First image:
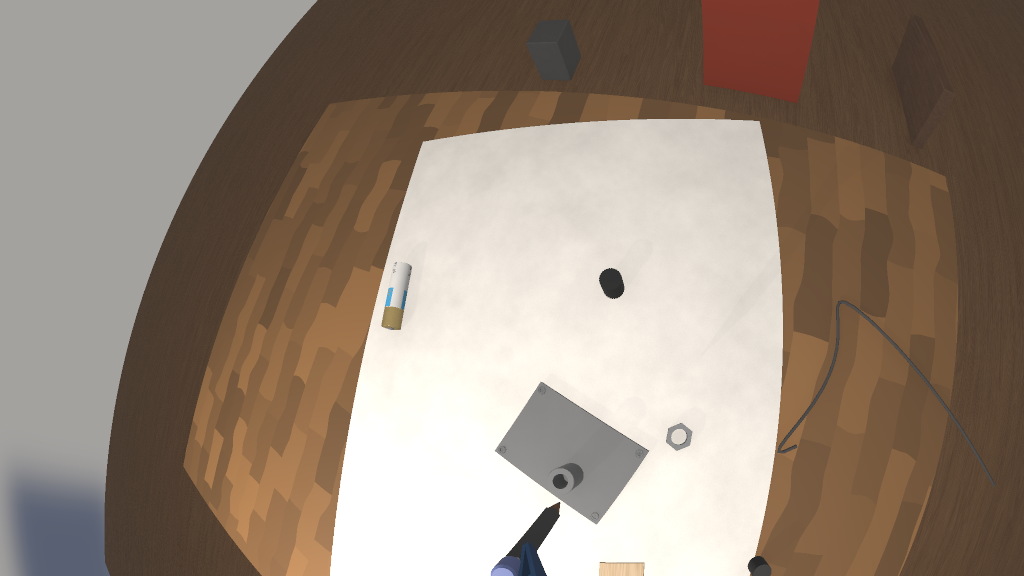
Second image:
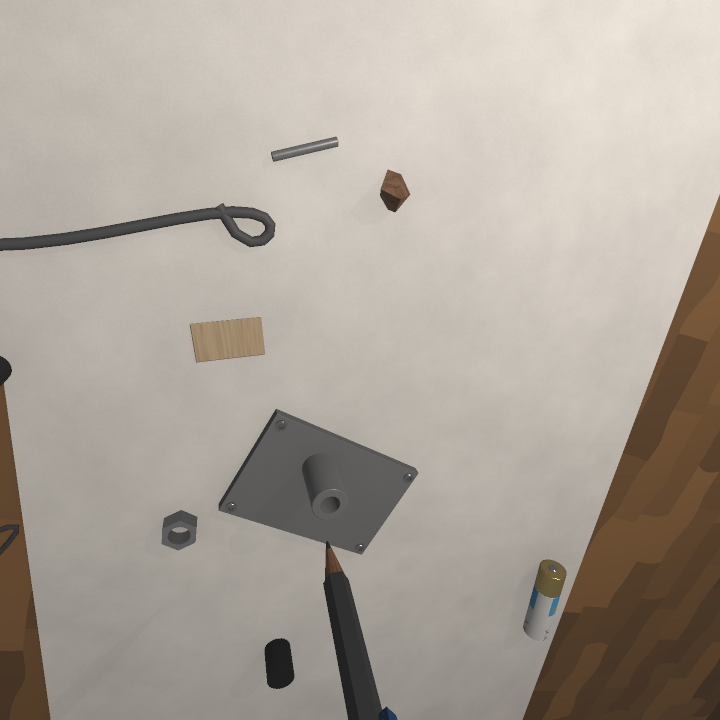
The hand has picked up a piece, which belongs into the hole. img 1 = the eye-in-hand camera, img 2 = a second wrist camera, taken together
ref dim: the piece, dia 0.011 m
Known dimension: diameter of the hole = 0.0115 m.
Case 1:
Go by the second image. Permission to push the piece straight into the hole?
No. Tilt the piece's back end 6° further from the camera, pivoting on its leading end. Shift the piece 6.8 mm to the right and 10.2 mm further from the camera. Then slide it straight in.
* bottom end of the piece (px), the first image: (559, 502)
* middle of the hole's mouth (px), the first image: (560, 481)
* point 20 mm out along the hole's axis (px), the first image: (553, 485)
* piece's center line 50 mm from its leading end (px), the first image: (540, 529)
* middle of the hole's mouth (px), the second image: (330, 505)
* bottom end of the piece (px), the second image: (327, 542)
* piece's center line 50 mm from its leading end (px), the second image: (346, 627)
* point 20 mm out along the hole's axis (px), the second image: (338, 529)
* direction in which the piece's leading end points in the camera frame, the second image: [-0.21, -0.28, 0.94]
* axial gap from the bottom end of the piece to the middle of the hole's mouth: 36.0 mm
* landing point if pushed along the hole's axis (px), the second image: (314, 494)
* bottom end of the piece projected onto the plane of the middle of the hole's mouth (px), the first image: (571, 493)

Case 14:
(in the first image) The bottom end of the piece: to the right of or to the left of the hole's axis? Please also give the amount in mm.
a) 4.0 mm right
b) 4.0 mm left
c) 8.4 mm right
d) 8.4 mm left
c

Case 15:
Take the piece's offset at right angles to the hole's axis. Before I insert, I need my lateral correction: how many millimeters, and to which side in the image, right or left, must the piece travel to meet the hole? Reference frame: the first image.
8.4 mm, left
